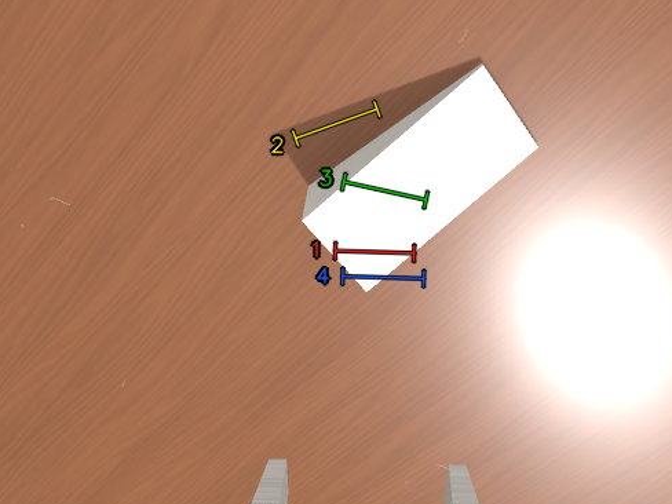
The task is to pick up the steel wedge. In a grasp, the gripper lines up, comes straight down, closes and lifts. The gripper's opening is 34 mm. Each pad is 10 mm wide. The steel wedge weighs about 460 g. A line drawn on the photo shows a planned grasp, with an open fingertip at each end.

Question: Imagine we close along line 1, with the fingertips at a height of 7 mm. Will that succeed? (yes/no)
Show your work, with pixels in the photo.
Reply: Open fingertips: (335, 250) and (414, 253)
Way in: clear.
The fingers overlap it by 24 mm from their tips.
They meet a corner or a slope.
That's too steep for friction to hold.
Answer: no
